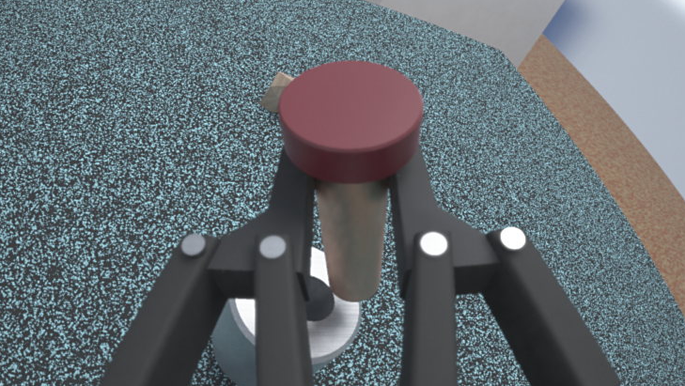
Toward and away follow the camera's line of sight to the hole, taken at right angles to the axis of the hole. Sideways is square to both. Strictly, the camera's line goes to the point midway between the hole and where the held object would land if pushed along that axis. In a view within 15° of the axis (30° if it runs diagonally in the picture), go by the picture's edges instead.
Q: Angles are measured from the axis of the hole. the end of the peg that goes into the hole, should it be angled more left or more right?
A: left
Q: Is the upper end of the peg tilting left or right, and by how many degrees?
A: Left, 17.8 degrees
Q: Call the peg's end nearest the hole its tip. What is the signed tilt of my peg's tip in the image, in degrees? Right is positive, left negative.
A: 17.8°
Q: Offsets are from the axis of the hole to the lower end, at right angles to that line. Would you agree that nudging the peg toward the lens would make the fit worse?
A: No
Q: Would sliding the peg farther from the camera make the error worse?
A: Yes
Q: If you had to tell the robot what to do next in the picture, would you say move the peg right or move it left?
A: I'd say move it left.
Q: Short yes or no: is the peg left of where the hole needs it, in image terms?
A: No
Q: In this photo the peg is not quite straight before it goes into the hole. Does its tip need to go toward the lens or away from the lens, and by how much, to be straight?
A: Toward the lens, 16.4°
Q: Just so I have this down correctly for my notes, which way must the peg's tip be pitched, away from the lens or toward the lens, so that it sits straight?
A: Toward
